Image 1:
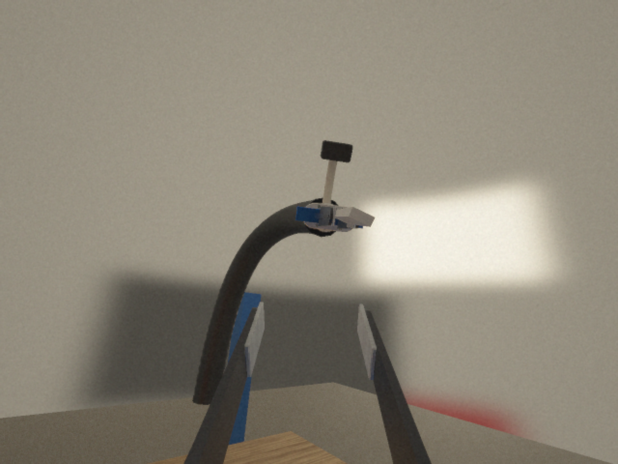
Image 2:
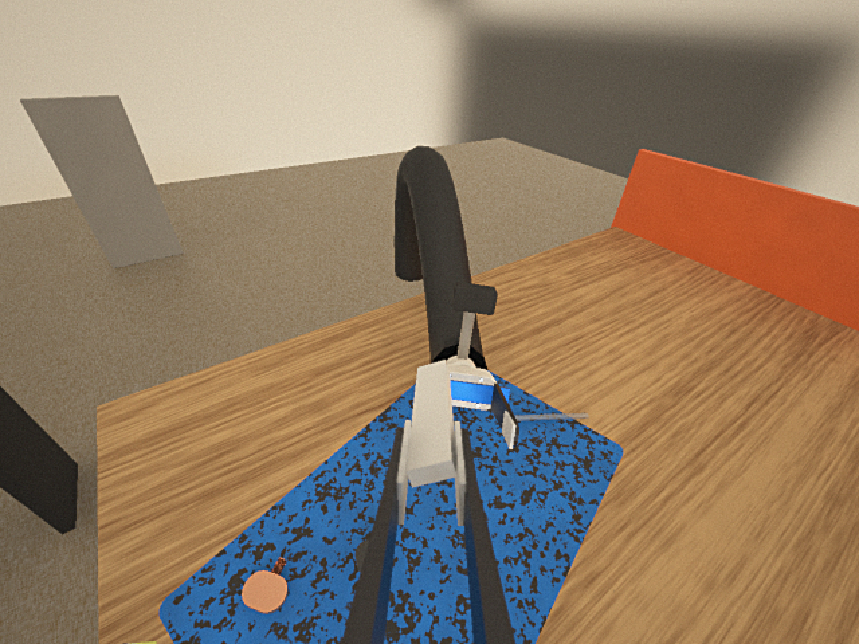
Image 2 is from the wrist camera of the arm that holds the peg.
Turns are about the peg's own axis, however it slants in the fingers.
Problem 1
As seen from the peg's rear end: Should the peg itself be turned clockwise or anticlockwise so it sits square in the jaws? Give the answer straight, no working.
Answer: clockwise

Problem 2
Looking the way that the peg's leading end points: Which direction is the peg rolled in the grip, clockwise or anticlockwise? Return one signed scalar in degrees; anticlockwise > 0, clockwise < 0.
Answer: +18.0

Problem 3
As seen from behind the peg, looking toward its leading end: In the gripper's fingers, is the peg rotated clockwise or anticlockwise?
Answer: anticlockwise
